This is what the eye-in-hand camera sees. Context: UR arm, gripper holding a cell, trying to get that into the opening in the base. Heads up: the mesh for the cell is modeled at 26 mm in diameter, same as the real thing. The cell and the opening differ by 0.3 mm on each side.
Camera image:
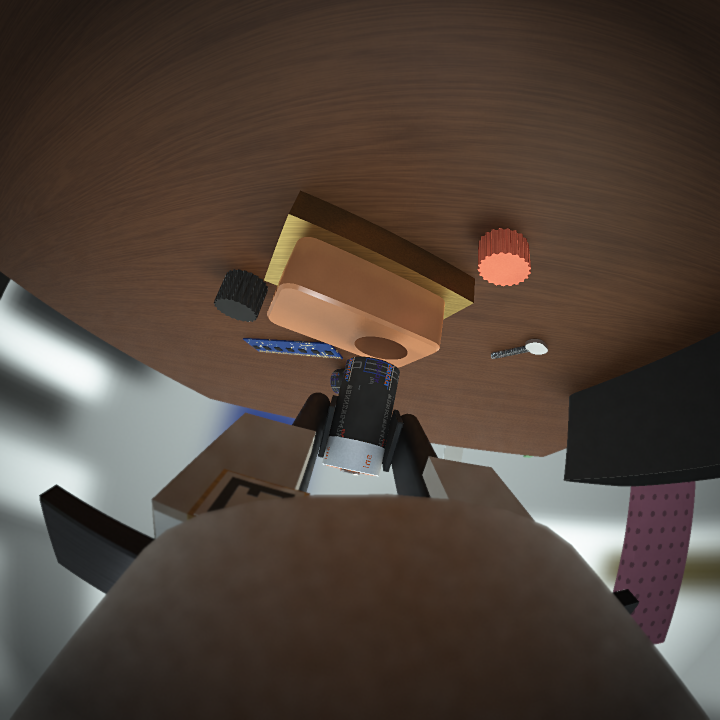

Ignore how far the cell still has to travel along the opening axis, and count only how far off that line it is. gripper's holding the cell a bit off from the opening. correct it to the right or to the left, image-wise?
to the right

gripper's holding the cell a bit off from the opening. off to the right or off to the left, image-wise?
to the left
